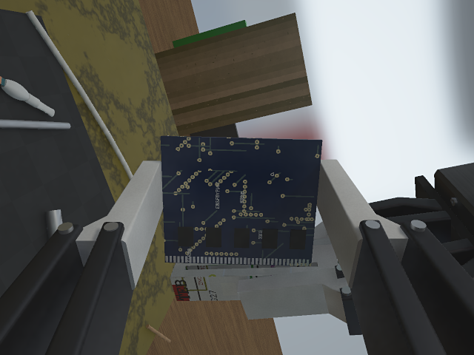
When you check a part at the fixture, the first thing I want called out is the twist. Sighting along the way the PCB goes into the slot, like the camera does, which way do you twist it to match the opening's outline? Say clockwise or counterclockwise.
clockwise
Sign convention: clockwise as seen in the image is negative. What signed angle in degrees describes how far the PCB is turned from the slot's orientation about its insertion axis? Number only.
6
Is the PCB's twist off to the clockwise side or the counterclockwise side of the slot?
counterclockwise
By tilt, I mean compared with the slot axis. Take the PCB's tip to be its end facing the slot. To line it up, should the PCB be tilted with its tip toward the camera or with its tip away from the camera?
Tilt it 12° with its tip away from the camera.
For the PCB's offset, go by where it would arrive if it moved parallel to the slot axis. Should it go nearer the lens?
No
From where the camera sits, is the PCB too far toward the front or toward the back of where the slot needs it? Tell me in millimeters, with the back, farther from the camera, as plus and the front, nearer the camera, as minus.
-14.3 mm
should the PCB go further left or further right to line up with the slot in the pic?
further right
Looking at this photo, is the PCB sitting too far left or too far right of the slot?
It's sitting too far left.
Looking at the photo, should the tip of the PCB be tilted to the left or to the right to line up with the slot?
To the right.
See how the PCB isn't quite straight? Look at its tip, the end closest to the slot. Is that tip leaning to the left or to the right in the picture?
Left
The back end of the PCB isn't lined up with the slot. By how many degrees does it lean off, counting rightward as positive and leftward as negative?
+10°
